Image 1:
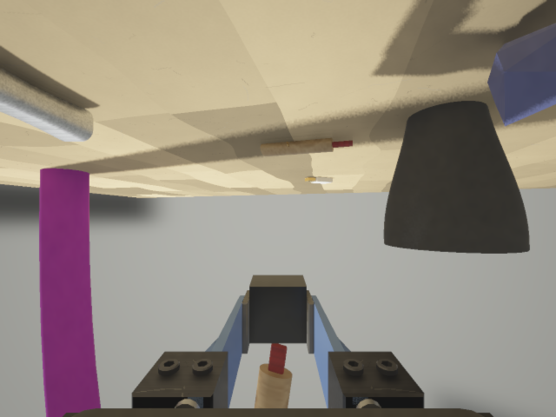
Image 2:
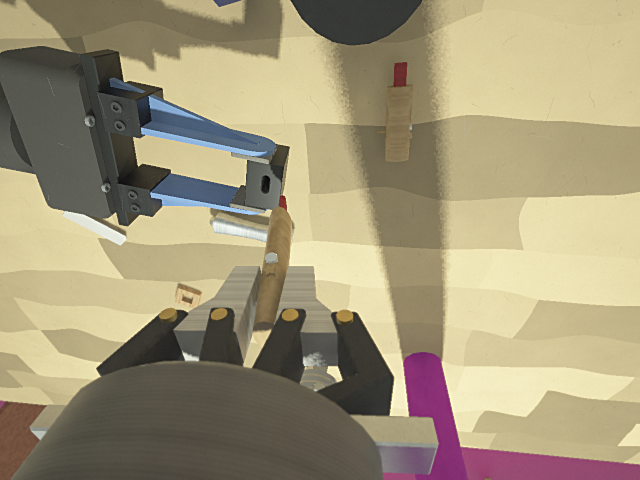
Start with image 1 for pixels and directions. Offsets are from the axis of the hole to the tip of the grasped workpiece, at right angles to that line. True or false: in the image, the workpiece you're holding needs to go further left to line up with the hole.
False
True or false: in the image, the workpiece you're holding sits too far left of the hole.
True
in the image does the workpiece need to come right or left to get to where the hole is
right
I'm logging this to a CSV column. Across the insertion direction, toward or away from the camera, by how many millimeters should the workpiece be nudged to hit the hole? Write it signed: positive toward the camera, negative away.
11
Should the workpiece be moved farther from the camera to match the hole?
No
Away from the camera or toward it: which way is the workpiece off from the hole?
away
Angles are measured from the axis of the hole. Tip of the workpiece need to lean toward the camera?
No
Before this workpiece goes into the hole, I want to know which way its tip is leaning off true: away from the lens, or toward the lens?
Toward the lens
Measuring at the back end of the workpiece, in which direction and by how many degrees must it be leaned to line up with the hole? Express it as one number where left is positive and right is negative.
-7°
